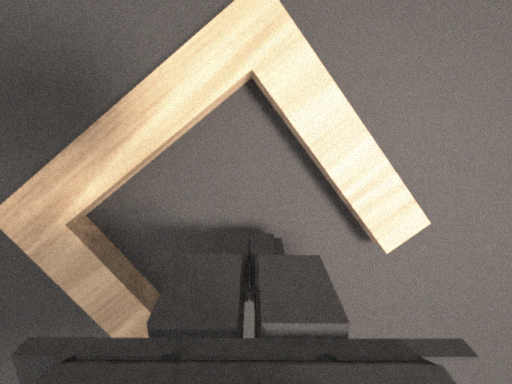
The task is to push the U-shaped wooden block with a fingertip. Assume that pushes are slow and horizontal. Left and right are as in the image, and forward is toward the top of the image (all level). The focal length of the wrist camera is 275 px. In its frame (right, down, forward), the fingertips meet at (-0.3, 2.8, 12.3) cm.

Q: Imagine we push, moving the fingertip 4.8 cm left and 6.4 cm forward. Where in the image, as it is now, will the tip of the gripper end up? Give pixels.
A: (128, 107)

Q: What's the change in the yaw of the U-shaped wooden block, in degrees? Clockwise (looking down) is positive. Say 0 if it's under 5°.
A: 0
